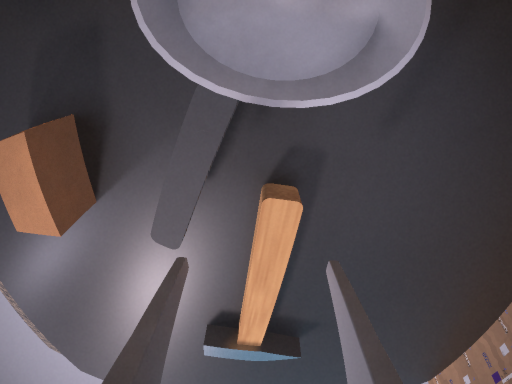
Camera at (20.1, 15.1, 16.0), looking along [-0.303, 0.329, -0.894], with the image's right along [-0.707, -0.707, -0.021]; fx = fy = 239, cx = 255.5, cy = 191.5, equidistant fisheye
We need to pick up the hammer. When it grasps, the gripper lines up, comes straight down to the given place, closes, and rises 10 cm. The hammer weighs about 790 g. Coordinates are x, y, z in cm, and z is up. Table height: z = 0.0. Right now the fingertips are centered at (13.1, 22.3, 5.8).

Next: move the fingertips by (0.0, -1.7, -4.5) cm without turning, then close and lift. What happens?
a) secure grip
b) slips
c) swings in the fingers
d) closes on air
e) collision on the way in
c

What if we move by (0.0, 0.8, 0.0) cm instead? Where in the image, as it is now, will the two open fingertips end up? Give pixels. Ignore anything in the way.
(181, 268) and (317, 272)

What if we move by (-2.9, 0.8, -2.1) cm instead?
(220, 270) and (334, 270)

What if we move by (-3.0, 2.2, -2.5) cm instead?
(210, 275) and (318, 277)

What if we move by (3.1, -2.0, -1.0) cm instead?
(170, 202) and (321, 205)
